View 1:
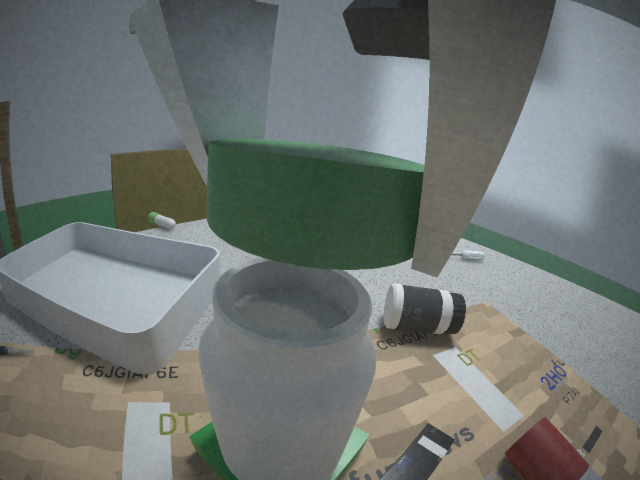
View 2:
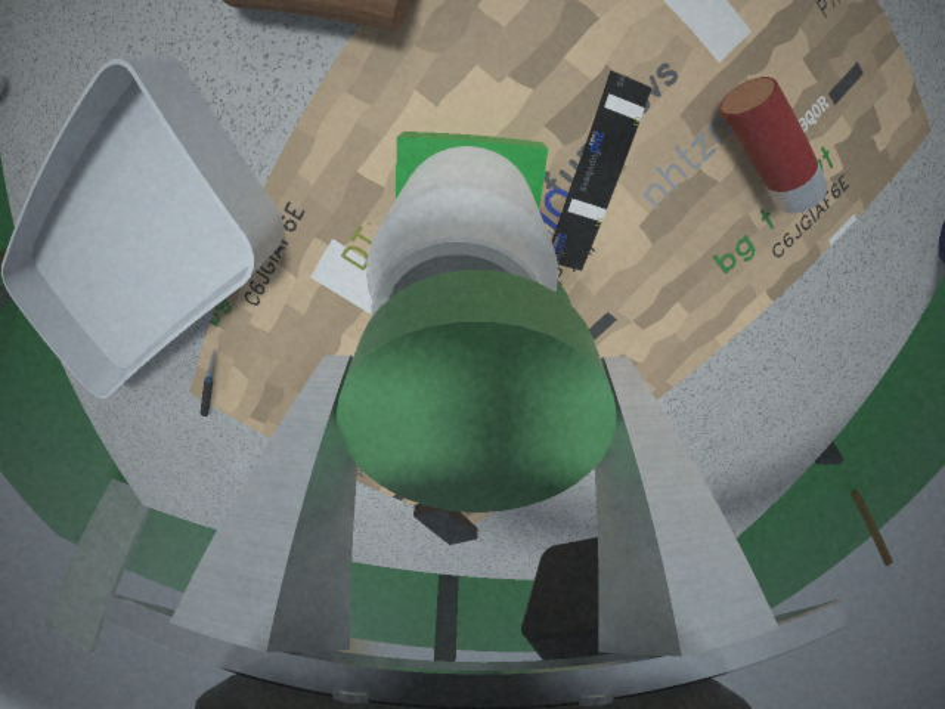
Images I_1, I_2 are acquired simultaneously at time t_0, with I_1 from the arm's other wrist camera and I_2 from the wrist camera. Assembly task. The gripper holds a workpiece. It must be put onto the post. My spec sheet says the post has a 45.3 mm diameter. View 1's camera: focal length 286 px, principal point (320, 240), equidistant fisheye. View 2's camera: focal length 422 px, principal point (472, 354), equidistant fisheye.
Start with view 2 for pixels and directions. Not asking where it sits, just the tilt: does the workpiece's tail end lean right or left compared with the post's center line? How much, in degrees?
0°

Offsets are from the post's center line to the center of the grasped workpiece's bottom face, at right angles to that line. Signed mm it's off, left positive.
-4.7 mm

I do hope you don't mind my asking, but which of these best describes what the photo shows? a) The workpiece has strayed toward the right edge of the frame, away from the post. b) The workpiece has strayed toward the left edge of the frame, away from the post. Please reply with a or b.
a
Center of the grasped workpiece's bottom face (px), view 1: (316, 219)
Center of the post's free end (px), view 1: (293, 289)
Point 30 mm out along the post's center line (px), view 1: (304, 182)
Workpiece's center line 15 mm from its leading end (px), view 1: (324, 157)
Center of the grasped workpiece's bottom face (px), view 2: (476, 379)
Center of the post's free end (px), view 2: (458, 321)
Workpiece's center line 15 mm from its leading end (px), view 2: (476, 432)
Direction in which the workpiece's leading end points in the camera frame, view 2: [0.01, -0.61, 0.79]
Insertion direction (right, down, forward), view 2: [0.01, -0.61, 0.79]
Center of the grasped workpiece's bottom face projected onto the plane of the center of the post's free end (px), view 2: (477, 322)
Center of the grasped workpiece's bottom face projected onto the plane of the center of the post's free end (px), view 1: (306, 296)
